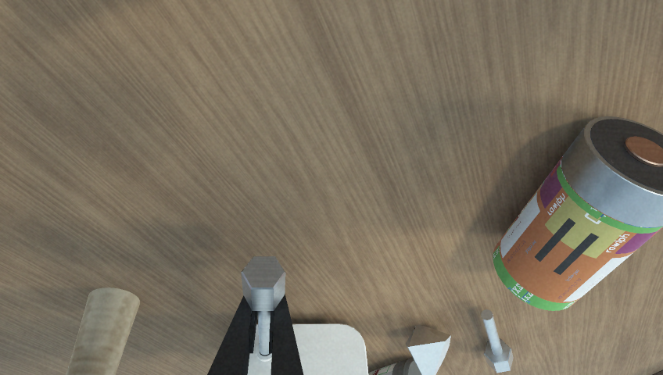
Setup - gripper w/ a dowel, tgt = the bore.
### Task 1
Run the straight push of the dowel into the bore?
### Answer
Yes. It's lined up and straight, so guide it straight in.
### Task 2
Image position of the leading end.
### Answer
[265, 349]
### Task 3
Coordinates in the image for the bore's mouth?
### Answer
[265, 350]
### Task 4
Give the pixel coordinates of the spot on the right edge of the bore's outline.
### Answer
[271, 349]
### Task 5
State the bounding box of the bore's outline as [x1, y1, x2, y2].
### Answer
[259, 344, 271, 356]
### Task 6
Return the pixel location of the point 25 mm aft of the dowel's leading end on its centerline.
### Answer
[264, 324]
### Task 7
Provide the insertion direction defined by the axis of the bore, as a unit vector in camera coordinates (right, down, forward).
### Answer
[-0.10, 0.68, 0.73]
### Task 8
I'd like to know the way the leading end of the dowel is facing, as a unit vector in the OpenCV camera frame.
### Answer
[-0.10, 0.68, 0.73]
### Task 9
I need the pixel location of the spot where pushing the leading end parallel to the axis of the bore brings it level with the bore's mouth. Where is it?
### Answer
[265, 350]
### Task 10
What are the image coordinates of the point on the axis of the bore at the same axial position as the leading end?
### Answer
[265, 349]
